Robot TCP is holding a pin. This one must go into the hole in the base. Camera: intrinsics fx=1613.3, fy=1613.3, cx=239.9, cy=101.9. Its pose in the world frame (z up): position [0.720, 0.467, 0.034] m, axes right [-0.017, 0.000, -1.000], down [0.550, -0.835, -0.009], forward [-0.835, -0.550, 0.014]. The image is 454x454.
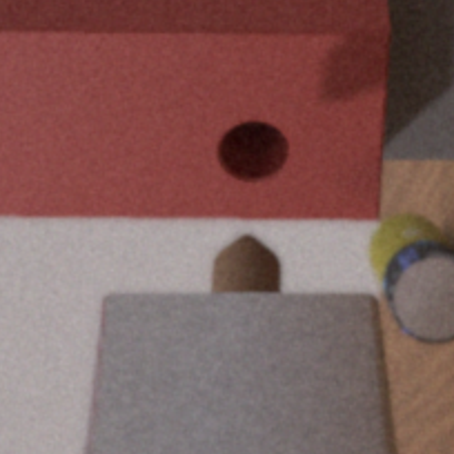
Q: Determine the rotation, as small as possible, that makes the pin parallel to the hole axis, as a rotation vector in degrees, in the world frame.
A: [0, 0, 0]
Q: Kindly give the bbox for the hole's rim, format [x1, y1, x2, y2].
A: [220, 123, 289, 180]
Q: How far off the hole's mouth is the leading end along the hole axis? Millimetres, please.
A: 11.5 mm
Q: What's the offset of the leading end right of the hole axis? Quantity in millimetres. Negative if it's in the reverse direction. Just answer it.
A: -0.6
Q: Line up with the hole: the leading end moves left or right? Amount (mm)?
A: 0.6 mm right
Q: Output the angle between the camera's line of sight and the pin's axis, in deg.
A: 38
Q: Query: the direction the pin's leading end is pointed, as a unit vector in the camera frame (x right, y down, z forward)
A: [0.02, -0.55, 0.83]
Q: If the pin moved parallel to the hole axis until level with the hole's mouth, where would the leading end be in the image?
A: [248, 172]
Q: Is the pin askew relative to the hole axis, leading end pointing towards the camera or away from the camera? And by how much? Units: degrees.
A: 0 degrees
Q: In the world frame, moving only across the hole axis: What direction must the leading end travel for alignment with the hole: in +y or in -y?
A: +y
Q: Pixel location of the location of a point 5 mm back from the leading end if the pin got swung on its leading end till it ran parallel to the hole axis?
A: [246, 275]
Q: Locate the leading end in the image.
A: [247, 242]
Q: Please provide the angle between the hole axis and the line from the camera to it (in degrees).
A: 35
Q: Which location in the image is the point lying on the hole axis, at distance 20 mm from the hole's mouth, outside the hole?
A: [252, 277]
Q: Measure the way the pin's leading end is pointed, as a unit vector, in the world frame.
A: [-1.00, 0.00, 0.00]
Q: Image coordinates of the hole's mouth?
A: [254, 152]
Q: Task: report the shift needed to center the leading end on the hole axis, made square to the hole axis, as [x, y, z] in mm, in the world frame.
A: [0.0, 2.6, -0.6]
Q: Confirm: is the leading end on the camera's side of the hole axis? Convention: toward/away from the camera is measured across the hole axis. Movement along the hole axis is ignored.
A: no
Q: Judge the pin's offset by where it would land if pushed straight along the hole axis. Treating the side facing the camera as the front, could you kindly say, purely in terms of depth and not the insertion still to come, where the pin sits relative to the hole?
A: Behind it
